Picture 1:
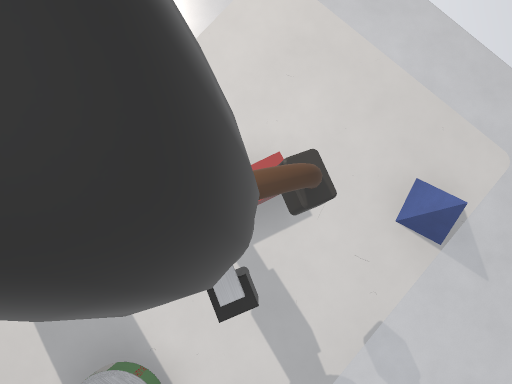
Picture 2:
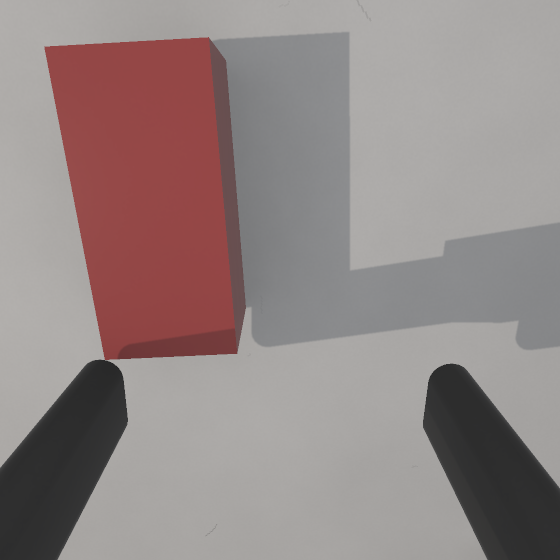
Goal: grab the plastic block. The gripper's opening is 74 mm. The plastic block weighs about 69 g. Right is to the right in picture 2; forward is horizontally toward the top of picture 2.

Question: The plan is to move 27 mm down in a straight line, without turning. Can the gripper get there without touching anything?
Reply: No
